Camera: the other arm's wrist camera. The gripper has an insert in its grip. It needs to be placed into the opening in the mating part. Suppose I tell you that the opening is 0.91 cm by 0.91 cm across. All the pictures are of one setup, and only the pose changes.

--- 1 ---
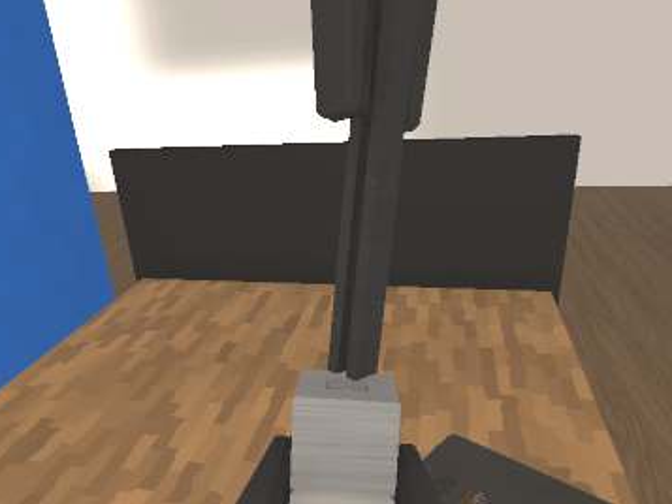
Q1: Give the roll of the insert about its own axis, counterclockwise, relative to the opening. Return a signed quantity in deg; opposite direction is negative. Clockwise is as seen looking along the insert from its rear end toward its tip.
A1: -37
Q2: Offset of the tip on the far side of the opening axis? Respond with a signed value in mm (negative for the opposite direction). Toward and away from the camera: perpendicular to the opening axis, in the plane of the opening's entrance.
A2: 0.8
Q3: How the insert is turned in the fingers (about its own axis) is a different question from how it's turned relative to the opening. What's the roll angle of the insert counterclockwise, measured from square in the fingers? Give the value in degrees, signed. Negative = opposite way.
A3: 10
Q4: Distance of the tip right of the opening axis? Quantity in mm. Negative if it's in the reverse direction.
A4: 1.0
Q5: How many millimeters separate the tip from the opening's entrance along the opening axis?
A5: 2.8 mm

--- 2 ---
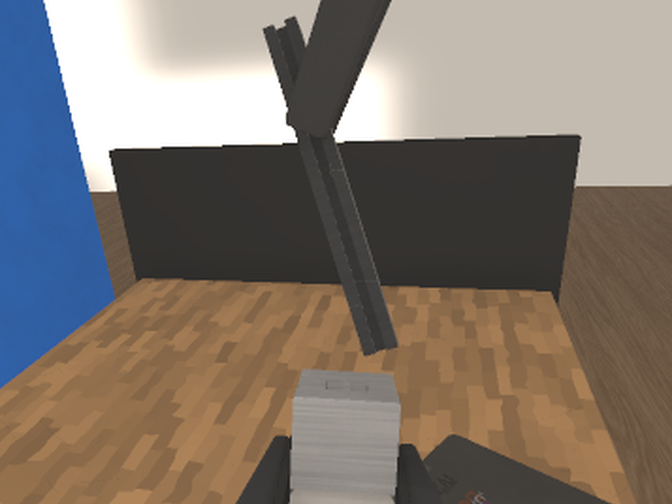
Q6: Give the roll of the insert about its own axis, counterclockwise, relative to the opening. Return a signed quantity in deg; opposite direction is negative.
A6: -4
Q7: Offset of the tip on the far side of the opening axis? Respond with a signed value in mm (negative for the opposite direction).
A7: 7.0
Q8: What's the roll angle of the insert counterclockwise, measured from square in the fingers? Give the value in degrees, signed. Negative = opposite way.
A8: 0
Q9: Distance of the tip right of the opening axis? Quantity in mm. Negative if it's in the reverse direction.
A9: 7.4
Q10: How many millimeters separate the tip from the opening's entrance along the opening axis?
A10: 6.8 mm

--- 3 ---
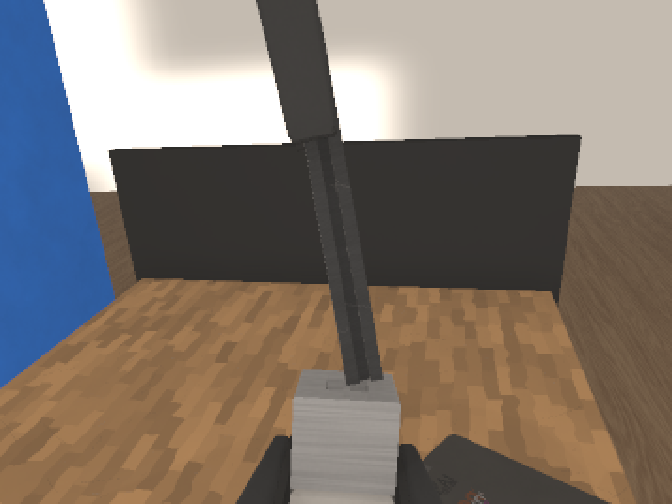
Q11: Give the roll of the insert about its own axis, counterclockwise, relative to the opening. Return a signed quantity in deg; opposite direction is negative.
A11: 3
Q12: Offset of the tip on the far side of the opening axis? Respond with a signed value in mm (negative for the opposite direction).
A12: -0.5
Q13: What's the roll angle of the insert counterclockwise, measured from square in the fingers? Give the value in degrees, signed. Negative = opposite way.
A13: 4
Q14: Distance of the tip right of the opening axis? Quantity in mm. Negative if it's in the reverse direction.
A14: 3.7
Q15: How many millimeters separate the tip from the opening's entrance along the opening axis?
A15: 1.6 mm

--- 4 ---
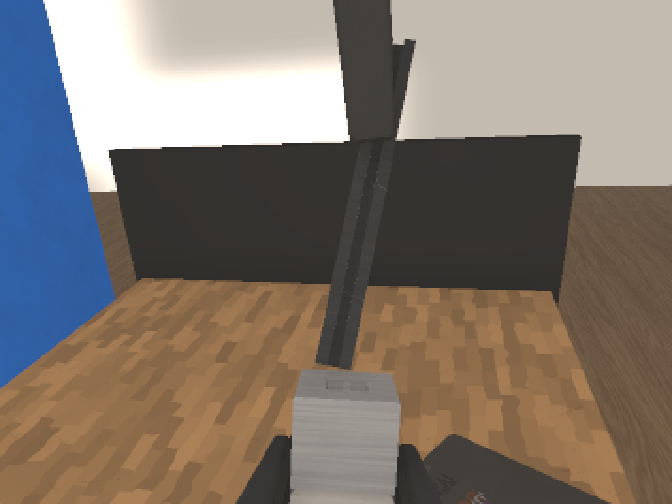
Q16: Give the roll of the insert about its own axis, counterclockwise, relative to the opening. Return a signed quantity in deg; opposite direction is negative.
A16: 0
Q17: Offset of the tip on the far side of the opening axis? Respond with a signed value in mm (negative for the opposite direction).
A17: 2.5
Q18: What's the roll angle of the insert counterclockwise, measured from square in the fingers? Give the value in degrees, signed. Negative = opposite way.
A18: -1
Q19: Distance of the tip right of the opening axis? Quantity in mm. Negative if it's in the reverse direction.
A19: -3.4
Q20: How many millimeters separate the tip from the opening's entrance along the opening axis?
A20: 3.3 mm

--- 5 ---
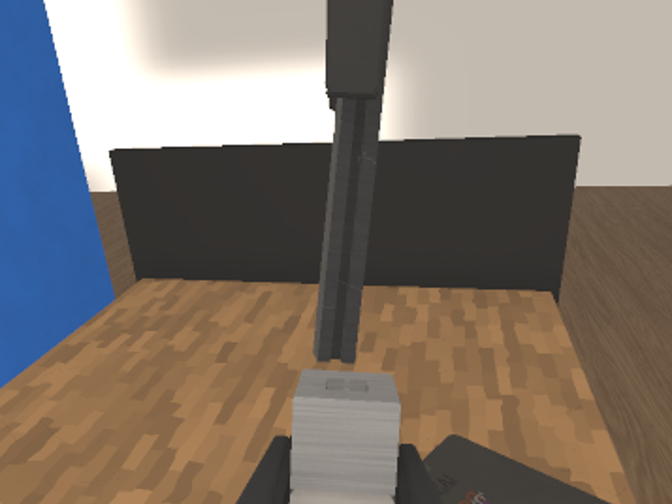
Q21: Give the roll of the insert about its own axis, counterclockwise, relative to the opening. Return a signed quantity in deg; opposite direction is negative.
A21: 11
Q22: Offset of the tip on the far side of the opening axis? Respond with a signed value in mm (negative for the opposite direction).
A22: -2.8
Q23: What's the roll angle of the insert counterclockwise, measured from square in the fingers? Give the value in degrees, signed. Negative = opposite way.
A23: 11
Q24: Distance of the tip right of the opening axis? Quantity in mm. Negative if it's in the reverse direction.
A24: -3.3
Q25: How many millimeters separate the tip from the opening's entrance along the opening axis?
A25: 6.6 mm

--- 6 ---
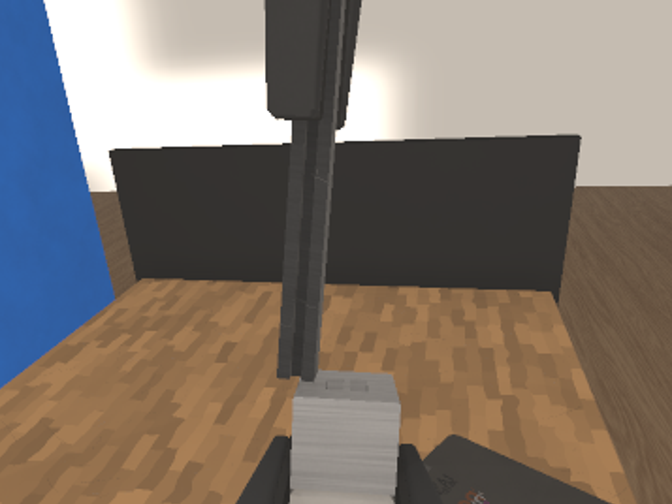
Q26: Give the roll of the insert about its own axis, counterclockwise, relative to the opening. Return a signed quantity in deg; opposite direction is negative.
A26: -3
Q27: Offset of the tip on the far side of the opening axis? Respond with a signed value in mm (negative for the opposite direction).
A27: -1.8
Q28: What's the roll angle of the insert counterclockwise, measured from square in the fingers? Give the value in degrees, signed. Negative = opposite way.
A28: 13
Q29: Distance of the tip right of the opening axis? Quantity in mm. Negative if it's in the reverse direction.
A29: -10.9
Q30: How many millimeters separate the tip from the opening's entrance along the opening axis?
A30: 2.3 mm

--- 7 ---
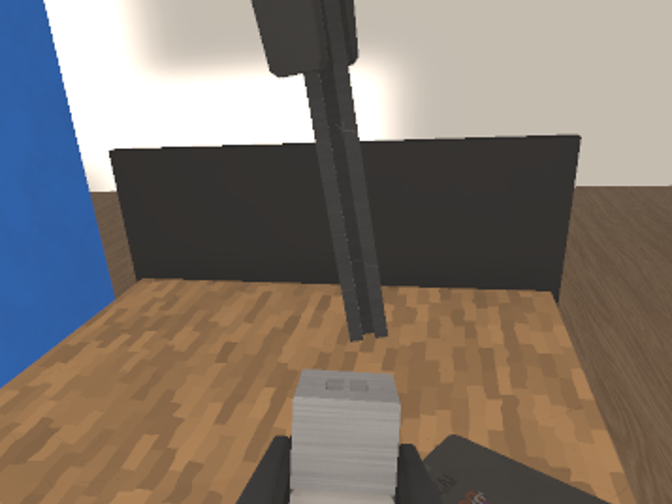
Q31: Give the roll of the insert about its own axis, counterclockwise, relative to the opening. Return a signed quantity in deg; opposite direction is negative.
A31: 1
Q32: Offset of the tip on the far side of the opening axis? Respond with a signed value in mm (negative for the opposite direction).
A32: -1.8
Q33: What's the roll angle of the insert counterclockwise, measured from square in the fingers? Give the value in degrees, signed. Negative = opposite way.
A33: 20
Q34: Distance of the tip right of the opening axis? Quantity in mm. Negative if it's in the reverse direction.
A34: 4.0
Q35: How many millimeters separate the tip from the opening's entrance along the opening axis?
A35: 12.7 mm
